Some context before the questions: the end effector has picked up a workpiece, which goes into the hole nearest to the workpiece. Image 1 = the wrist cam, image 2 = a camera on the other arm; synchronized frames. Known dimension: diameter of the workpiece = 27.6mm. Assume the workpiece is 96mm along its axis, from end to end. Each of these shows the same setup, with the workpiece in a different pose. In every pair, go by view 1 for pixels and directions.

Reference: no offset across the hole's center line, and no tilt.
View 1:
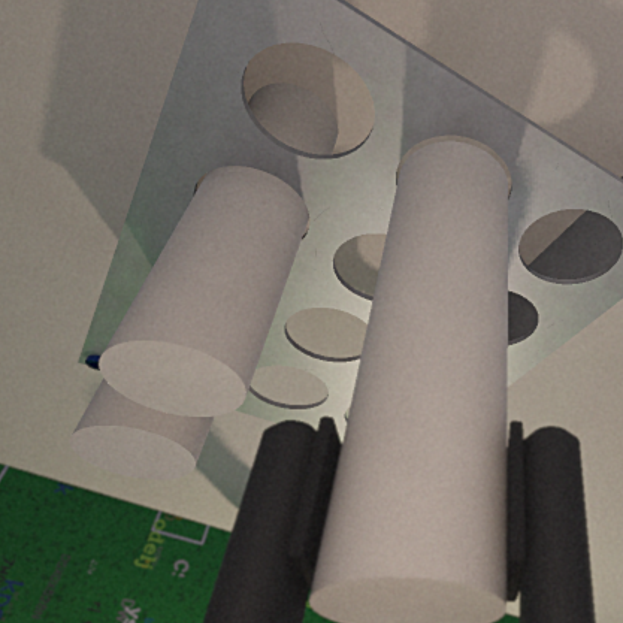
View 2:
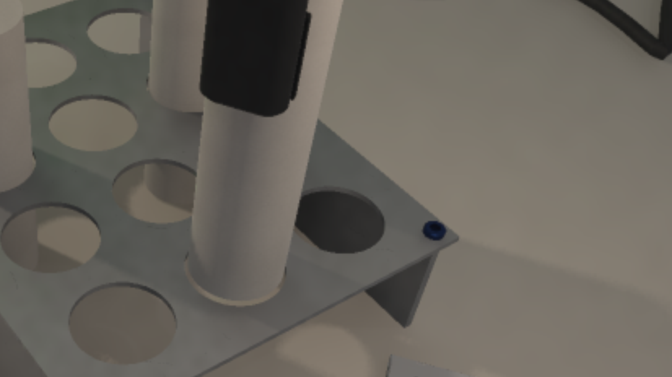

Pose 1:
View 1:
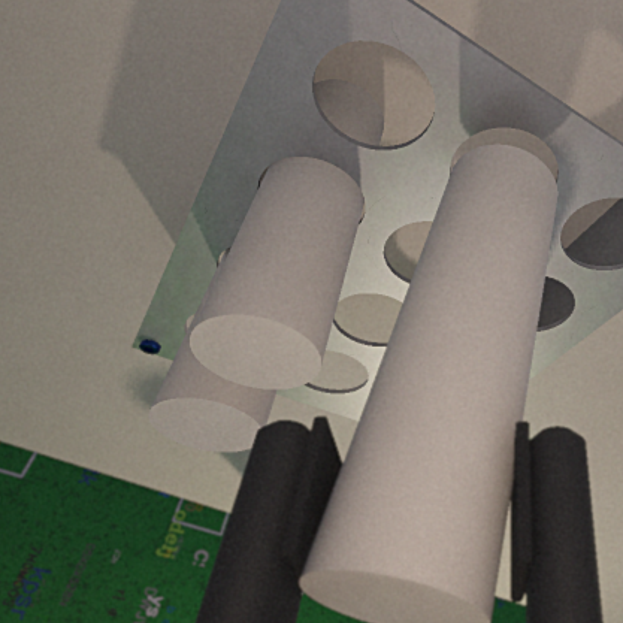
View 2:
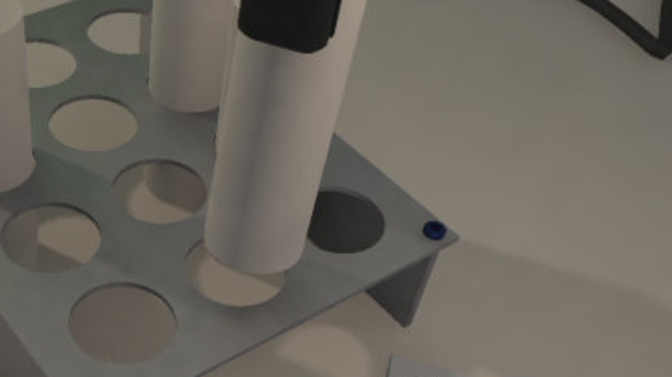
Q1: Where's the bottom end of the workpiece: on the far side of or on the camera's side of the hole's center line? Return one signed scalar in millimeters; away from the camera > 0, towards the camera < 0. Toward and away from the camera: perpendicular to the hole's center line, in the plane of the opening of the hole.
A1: -3.7
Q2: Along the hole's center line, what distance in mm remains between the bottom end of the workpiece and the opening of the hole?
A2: 10.6 mm
